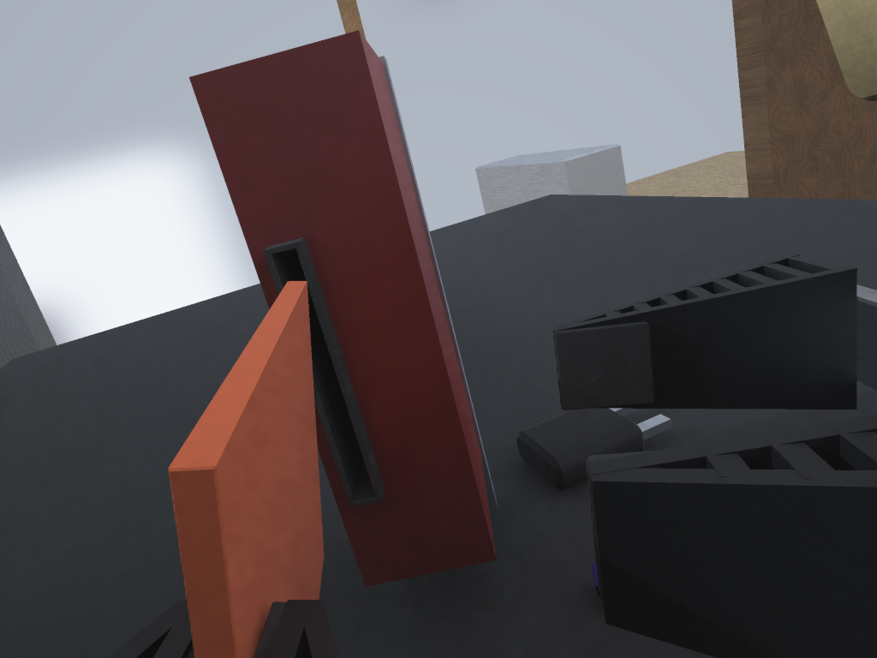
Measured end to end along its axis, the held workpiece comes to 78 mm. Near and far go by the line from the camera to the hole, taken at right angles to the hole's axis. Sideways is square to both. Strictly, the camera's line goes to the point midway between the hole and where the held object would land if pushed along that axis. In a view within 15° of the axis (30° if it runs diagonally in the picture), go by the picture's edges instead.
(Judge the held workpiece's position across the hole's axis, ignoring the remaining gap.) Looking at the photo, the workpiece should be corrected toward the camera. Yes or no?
Yes

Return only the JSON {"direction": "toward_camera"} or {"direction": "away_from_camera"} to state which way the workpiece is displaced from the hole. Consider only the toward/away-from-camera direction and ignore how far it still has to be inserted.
{"direction": "away_from_camera"}

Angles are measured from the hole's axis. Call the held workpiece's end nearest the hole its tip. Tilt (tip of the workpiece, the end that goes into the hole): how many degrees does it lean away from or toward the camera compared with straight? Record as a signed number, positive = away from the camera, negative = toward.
4°

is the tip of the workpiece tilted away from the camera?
yes

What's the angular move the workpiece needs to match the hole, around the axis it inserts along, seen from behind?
14 degrees counterclockwise

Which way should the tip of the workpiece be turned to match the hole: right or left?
Right

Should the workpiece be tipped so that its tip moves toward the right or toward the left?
Its tip should move toward the right.
